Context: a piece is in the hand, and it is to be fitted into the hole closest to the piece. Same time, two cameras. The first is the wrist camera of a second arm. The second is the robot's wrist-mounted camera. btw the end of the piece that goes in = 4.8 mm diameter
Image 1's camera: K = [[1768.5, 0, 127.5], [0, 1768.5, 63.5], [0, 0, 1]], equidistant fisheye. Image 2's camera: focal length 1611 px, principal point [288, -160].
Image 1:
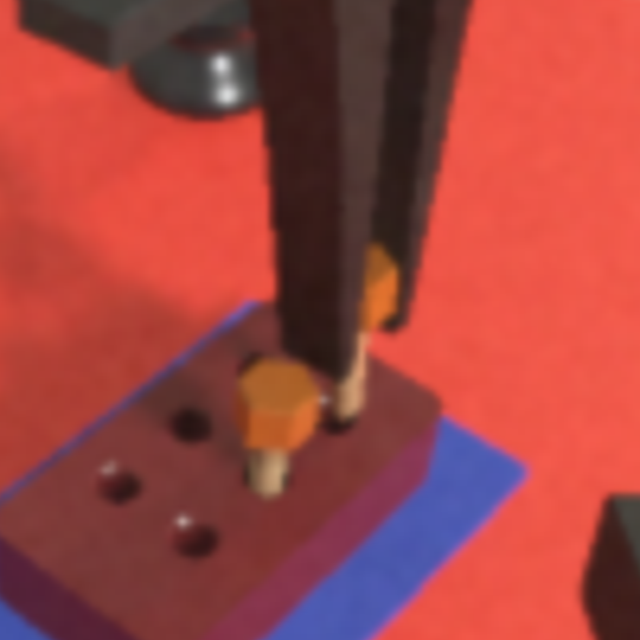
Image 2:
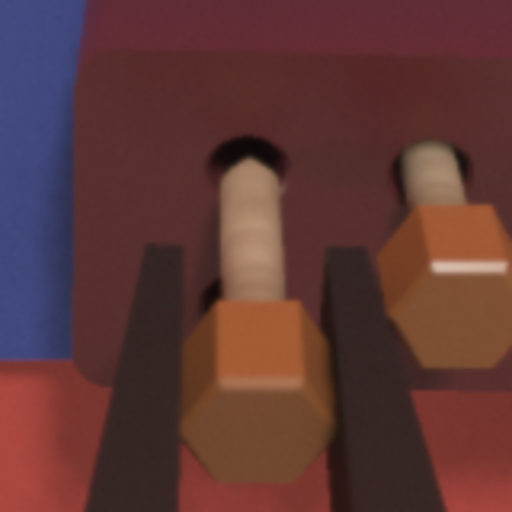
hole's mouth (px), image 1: [332, 416]
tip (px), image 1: [343, 415]
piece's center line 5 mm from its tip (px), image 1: [345, 390]
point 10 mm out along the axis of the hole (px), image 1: [340, 369]
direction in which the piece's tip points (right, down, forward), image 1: [0.02, 0.84, 0.54]
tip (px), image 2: [249, 164]
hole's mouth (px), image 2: [247, 172]
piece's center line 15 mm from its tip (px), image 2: [253, 292]
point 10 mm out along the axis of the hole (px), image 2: [251, 246]
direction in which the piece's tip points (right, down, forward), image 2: [-0.04, -0.46, 0.89]
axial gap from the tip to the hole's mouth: 1.5 mm
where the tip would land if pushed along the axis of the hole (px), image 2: [248, 154]
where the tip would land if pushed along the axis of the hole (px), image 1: [342, 422]

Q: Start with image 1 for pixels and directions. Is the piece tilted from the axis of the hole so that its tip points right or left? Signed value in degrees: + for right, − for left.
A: 4

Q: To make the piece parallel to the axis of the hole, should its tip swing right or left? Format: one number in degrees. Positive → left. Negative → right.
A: 4

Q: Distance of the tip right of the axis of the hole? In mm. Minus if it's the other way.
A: 1.6

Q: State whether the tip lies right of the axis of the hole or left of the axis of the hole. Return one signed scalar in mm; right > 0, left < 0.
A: 1.6

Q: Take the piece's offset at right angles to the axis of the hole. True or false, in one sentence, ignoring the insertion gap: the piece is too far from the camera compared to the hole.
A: False, it is not too far from the camera.

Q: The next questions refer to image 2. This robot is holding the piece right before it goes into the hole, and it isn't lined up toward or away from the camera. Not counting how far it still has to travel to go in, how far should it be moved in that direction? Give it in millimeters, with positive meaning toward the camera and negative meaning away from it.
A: -1.8 mm
